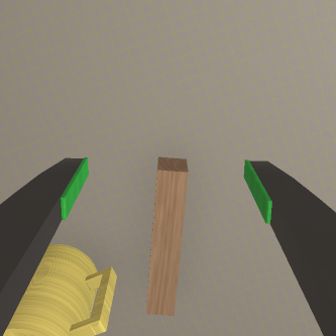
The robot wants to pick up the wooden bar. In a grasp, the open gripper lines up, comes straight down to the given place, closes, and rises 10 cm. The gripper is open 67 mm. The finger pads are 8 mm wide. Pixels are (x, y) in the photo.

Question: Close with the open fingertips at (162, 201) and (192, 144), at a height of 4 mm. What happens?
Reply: A finger hits the wooden bar on the way in.
